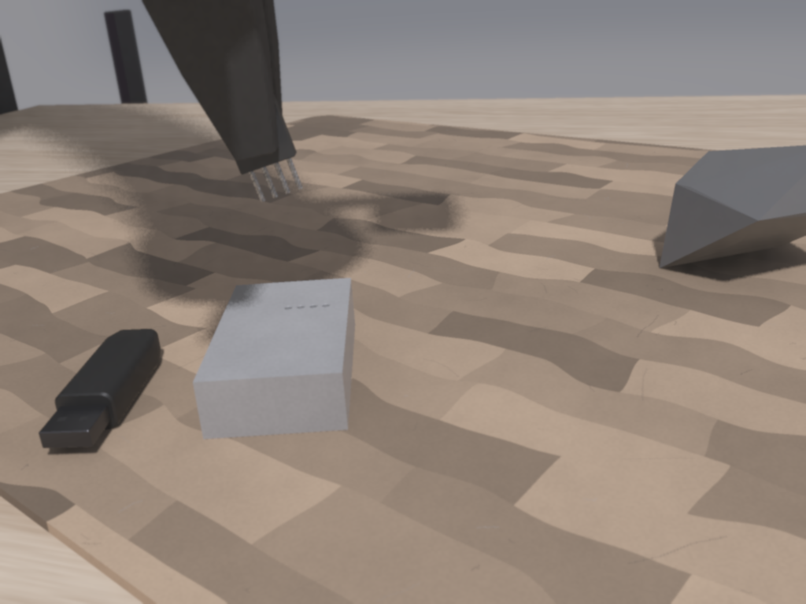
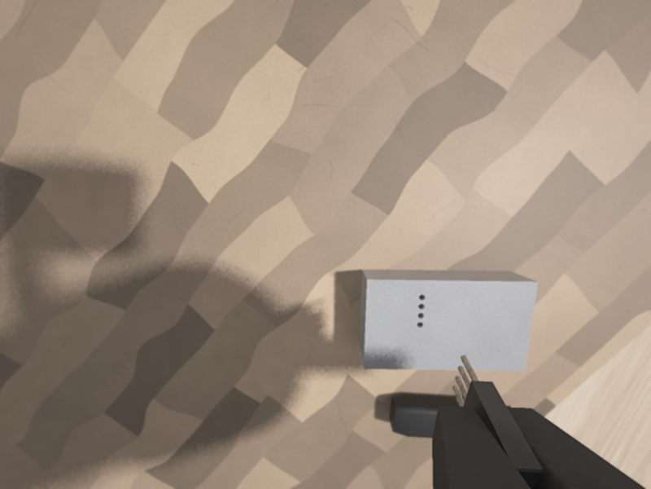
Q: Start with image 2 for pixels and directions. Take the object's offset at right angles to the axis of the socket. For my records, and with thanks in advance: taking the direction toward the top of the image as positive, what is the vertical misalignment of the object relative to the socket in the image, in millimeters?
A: -3 mm

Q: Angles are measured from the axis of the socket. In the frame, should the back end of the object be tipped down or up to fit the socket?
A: up

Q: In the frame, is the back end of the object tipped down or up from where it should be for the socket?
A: down
